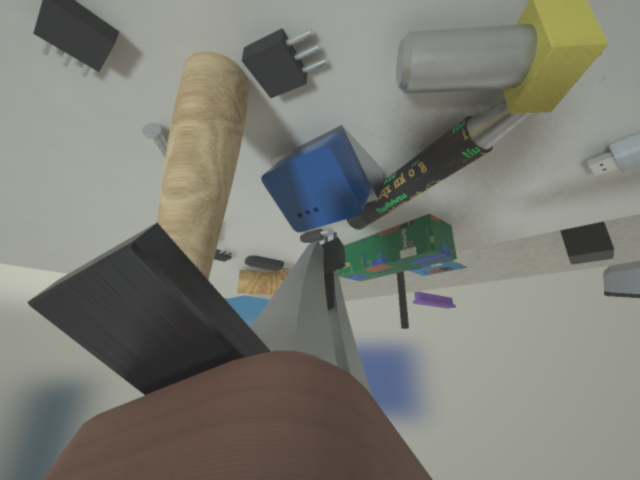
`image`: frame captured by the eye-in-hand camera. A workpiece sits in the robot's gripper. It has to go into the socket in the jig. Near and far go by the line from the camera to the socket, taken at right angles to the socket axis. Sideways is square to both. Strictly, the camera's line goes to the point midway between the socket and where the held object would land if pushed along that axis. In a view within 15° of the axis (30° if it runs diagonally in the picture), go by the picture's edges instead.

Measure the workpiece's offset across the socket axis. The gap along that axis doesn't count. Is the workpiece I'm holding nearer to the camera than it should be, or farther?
It's farther than it should be.
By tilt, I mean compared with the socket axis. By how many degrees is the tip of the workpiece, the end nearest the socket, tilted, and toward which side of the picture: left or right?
15.7° to the left
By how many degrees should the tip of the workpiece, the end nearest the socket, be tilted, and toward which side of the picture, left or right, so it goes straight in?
15.7° to the right
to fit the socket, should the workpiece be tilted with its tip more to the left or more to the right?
right
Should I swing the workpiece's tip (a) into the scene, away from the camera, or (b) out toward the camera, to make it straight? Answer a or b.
b
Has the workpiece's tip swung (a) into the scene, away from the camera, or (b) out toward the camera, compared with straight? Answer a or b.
a
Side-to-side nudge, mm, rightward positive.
-14.3 mm
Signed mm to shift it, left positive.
14.3 mm
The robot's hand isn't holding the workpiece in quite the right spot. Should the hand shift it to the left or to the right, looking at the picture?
It should shift it to the left.
